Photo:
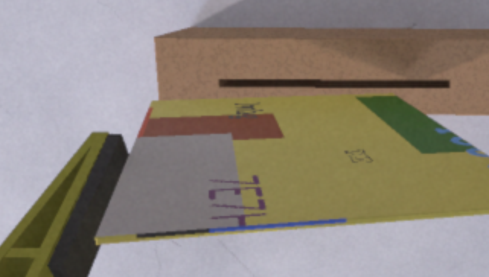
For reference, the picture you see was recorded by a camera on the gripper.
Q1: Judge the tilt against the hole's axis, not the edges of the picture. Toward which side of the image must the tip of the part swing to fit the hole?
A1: Right
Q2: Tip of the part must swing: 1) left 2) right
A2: 2
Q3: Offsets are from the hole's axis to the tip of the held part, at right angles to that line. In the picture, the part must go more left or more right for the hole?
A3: More right
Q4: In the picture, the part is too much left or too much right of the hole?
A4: Too much left
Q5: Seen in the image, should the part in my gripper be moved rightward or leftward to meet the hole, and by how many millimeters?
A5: Rightward, 13 mm
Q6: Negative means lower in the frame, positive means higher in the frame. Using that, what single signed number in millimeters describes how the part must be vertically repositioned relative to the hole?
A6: +2 mm
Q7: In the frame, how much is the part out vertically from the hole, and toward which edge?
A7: 2 mm, toward the bottom edge
